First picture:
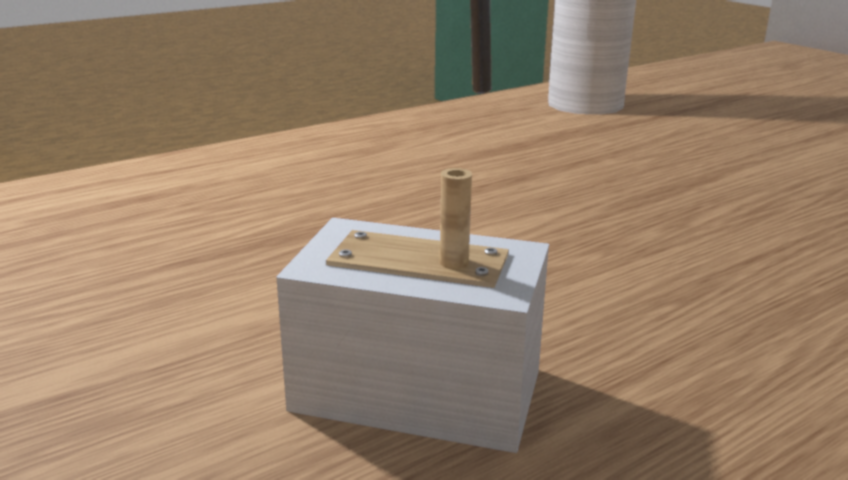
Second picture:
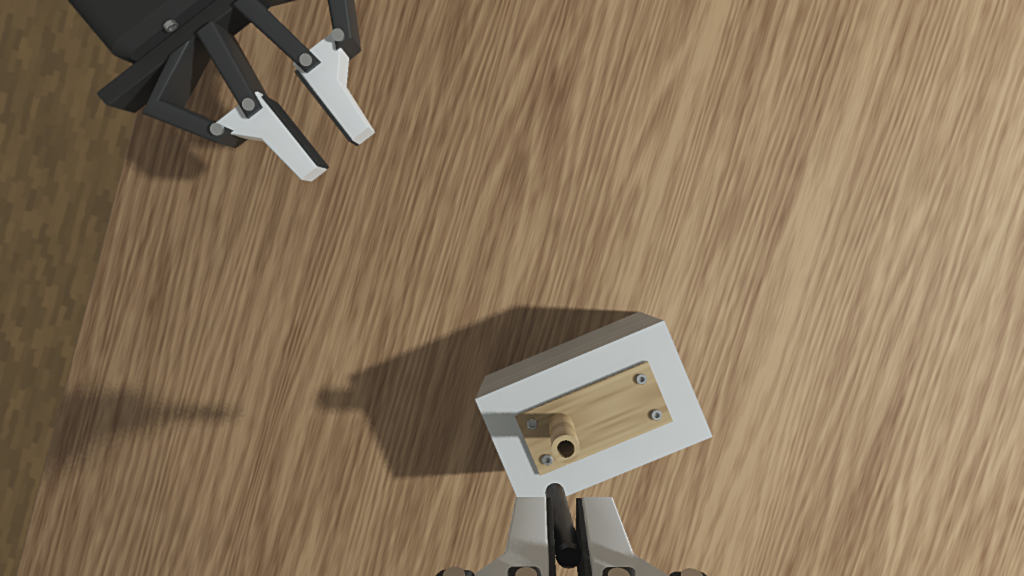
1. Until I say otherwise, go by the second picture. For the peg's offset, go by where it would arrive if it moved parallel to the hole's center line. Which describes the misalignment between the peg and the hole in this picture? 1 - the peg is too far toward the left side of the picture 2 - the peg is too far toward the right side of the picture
1
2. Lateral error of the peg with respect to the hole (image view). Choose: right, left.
Left
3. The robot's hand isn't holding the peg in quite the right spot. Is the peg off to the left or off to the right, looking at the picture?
It's off to the left.
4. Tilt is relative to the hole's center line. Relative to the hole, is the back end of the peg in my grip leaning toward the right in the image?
Yes
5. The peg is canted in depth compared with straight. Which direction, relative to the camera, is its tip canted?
Away from the camera
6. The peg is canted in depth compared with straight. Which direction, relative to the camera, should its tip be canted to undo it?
Toward the camera
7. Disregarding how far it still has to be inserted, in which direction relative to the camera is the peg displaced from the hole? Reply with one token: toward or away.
away
